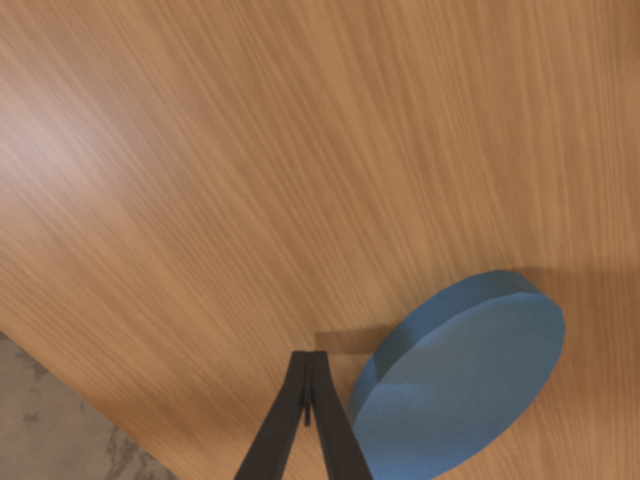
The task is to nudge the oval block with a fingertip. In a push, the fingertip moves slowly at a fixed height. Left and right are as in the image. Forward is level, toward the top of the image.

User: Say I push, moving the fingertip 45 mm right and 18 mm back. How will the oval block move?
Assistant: It slides along with almost no turn.
